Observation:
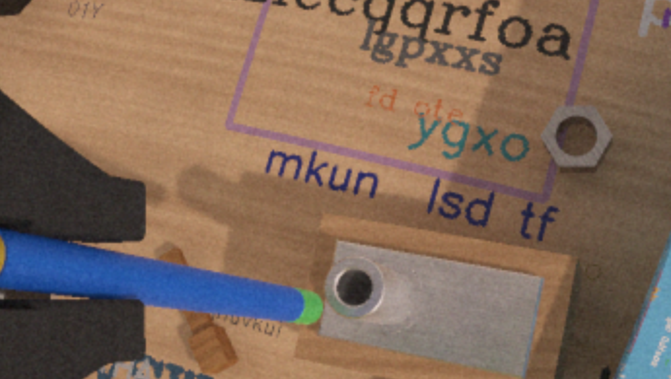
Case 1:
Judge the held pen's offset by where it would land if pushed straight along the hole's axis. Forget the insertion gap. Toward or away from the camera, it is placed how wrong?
Too far away from the camera
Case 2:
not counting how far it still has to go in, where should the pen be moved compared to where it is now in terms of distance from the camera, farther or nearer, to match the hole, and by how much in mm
nearer, 8 mm
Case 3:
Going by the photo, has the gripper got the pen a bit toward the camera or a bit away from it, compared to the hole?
A bit away from the camera, 8 mm.
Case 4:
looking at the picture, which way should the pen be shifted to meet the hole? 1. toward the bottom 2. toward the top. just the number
2
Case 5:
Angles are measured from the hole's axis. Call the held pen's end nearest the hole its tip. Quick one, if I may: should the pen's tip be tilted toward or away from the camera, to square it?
Away
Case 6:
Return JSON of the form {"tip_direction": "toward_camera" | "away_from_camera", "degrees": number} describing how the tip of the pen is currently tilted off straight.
{"tip_direction": "toward_camera", "degrees": 3.9}
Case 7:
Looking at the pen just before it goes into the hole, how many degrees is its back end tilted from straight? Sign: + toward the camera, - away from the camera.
-3.9°
